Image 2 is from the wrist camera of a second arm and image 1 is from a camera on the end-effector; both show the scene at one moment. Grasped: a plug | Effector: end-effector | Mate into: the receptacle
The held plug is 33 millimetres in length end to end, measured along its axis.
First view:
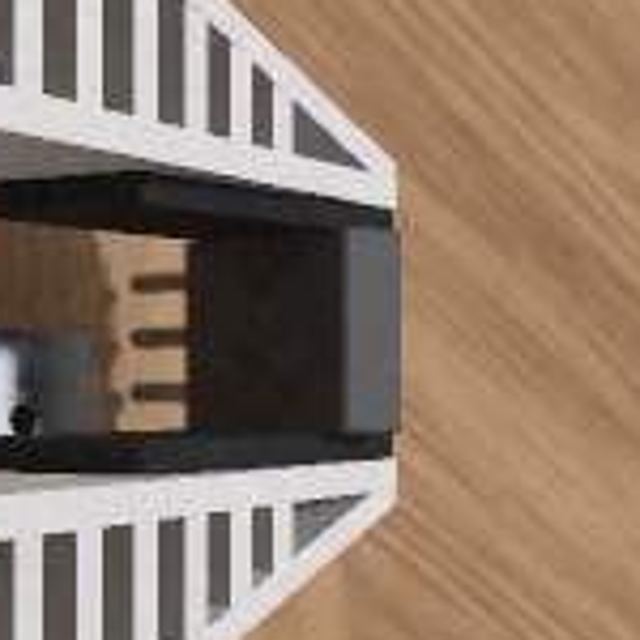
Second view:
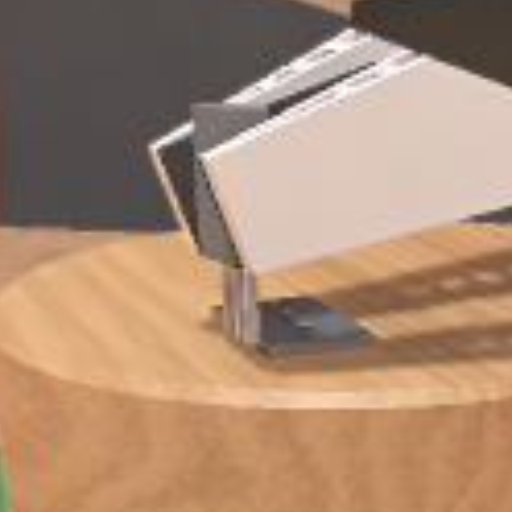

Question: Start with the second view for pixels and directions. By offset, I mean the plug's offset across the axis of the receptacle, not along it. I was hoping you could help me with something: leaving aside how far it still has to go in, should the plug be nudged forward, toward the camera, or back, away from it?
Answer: back
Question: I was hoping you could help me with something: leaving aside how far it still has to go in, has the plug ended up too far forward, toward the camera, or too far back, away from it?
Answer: forward
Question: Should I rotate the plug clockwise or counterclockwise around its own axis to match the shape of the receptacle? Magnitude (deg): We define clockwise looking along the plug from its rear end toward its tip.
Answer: 0°
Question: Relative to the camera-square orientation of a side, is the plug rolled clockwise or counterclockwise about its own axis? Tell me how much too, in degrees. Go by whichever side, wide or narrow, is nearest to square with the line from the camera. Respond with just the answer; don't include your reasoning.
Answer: 18° counterclockwise
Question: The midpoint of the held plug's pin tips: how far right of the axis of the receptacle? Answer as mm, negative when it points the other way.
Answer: -7.4
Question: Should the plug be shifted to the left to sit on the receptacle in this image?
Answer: No
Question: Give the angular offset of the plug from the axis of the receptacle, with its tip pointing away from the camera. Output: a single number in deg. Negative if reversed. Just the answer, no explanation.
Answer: -6
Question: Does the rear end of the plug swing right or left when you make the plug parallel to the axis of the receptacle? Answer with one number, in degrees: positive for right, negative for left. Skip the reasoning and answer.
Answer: 0
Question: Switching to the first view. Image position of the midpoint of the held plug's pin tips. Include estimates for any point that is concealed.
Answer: [139, 338]
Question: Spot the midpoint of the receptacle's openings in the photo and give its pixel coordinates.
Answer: [28, 477]
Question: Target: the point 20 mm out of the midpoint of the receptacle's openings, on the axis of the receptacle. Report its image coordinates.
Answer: [164, 462]
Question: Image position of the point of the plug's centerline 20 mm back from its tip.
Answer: [272, 334]
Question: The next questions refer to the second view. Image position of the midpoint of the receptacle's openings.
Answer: [291, 319]
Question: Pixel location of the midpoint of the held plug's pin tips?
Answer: [242, 338]
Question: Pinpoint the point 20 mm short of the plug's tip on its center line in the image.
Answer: [234, 199]
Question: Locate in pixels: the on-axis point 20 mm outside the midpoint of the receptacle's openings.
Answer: [284, 190]
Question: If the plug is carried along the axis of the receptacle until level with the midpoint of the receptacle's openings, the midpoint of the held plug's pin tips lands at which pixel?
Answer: [242, 348]
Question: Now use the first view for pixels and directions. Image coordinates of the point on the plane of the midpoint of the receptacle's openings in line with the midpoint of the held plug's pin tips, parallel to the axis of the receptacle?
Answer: [130, 340]
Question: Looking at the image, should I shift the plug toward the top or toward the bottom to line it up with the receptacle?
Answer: Shift it toward the bottom of the image.
